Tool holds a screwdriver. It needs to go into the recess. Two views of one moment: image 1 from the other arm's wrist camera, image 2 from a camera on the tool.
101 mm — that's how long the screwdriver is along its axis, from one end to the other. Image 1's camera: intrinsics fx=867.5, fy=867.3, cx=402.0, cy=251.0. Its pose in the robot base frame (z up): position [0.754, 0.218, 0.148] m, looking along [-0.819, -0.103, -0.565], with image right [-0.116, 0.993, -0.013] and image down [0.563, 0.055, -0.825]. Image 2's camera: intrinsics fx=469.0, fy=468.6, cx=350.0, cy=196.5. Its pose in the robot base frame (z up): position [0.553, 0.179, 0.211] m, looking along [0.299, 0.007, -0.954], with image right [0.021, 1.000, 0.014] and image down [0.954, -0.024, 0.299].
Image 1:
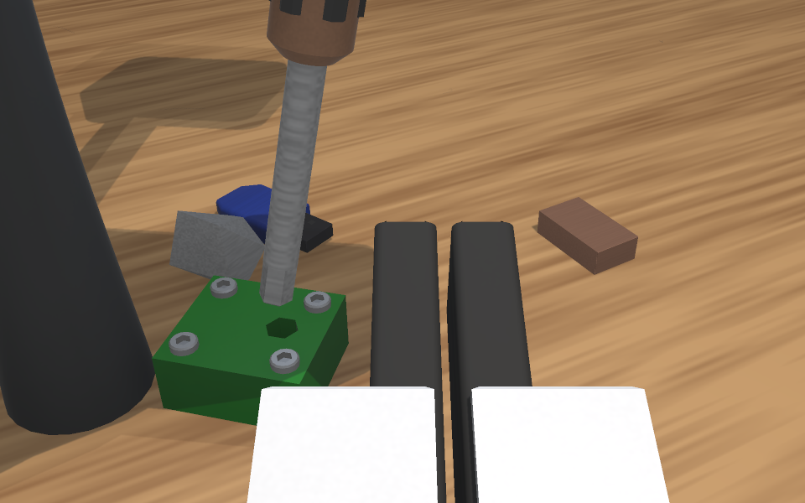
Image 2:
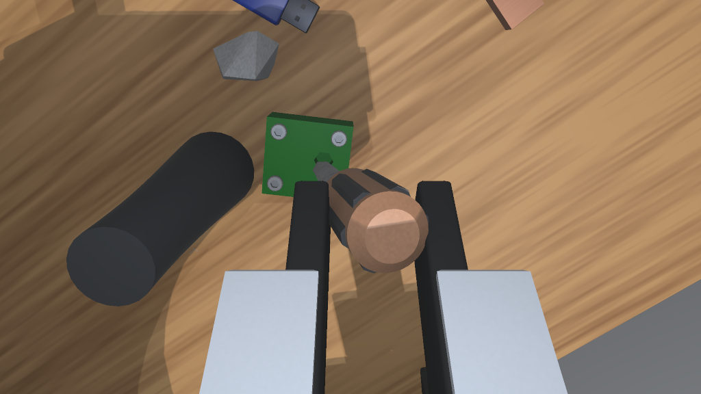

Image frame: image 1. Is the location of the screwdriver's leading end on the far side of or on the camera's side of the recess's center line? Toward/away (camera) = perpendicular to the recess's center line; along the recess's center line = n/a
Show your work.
Image 1: tip at (275, 298), recess at (281, 327)
Image 2: tip at (322, 169), recess at (323, 161)
Let g be the gap along the axis, d the offset away from image 1's camera, and s the offset to the right in image 1
s ≈ -0.7 mm
In image 1 it looks 7.0 mm out along the axis: 0.78 g + 0.63 d = 7.0
In image 2 it looks 3.6 mm out along the axis: 0.23 g - 0.85 d - 0.48 s = 3.6
Solving: g = 9.9 mm, d = -1.2 mm
Final answer: camera's side

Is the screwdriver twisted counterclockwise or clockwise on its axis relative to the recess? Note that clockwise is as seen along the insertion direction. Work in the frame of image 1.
counterclockwise

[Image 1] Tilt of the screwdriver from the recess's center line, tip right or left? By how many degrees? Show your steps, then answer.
Tip at (275, 298)
50 mm back along its center line: (303, 94)
If it were straight, that would be at (251, 98)
The difference has a component of 52.2 px right
At about 5.0 px/mm, that's 52.2 / 5.0 = 10.4 mm
Its rear end leans asin(10.4 / 50) = 12° that way, so its tip points left
Final answer: left, 12 deg

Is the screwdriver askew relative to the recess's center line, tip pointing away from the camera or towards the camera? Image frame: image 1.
towards

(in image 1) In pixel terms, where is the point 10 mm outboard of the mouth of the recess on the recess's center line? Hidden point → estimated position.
(277, 294)

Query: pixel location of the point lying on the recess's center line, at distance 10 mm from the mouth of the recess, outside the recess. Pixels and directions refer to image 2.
(322, 166)

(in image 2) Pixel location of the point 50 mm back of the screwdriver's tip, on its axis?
(345, 191)

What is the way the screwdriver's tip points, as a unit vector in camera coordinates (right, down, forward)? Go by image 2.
[-0.20, -0.19, 0.96]

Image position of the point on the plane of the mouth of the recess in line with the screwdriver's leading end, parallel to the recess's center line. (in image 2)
(323, 164)

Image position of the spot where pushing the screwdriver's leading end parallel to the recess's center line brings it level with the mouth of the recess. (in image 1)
(279, 331)

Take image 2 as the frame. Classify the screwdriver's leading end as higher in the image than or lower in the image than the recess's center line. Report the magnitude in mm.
lower, 1.4 mm

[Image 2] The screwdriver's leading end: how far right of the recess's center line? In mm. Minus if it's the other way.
-0.2
